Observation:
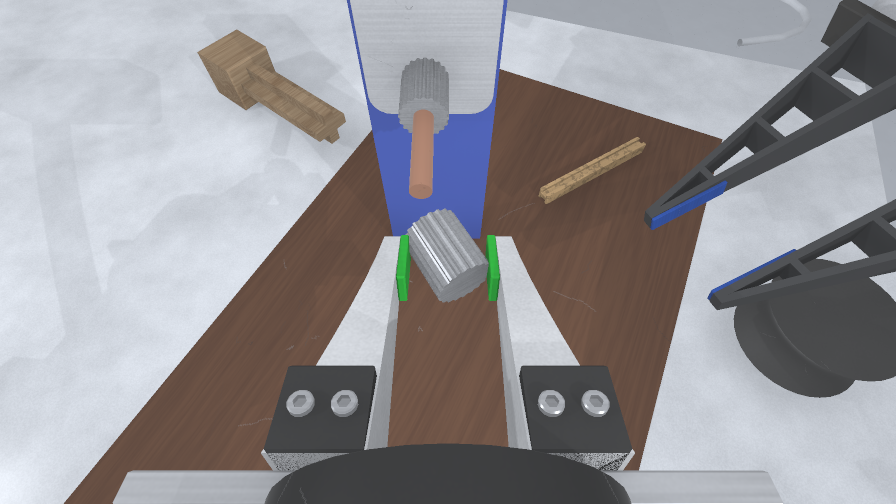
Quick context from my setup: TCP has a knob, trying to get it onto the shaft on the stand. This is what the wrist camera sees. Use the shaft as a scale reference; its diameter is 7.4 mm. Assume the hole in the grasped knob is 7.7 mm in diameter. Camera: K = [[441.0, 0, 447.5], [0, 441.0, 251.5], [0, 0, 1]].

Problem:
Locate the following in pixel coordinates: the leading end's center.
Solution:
x=429, y=229
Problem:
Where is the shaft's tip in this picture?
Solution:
x=420, y=191
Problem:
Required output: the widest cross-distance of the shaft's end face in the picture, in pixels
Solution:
23 px
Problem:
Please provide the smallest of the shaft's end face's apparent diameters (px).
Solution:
15 px
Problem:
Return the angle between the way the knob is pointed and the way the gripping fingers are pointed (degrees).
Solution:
35 degrees
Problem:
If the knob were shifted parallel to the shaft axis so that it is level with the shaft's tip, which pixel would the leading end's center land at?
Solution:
x=430, y=197
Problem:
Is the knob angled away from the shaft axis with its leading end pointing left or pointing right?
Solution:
Left
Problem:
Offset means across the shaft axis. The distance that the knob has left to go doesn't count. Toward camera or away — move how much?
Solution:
3 mm toward the camera.
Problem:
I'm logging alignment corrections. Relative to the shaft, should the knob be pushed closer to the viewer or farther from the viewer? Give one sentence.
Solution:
It should be pushed closer to the viewer.
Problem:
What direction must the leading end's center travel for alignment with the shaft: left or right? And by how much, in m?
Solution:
Left, 0.003 m
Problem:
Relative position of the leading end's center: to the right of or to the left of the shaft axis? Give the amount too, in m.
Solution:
Right, 0.003 m
